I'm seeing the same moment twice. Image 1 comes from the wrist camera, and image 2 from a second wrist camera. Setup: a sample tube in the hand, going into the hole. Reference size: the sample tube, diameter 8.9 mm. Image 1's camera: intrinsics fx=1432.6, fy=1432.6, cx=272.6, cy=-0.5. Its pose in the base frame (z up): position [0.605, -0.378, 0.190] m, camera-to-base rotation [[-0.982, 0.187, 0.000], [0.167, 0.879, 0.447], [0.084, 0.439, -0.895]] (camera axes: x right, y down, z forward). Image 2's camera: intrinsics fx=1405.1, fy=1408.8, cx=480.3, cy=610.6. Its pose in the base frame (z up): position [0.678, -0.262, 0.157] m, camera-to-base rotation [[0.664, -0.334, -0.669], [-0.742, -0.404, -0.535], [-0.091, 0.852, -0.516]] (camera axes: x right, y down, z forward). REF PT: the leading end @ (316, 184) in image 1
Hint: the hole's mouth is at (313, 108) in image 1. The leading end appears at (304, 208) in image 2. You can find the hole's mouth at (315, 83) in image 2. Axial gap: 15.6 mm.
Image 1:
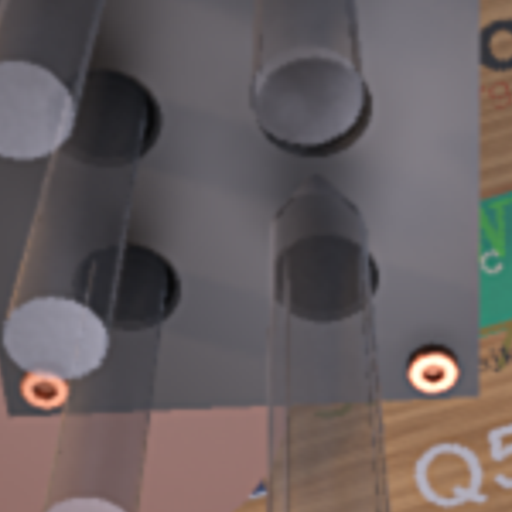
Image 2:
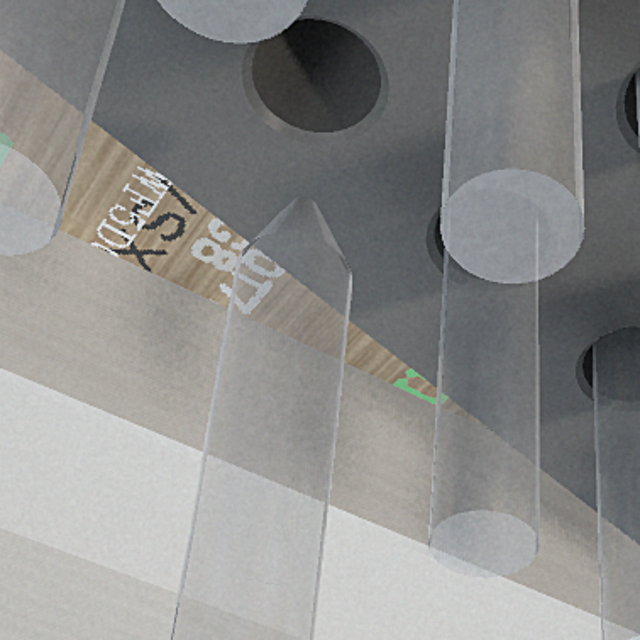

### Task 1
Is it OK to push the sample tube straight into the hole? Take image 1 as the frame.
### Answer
Yes. It's lined up and straight, so slide it straight in.
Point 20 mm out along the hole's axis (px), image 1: (317, 215)
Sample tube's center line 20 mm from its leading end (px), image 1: (321, 315)
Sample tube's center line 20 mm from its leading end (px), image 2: (277, 393)
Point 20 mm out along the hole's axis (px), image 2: (292, 240)
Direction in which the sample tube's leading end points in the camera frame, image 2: [0.02, -0.82, 0.57]
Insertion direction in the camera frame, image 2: [0.02, -0.82, 0.57]
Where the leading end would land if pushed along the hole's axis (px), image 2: (321, 88)
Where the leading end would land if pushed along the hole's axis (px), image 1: (313, 102)
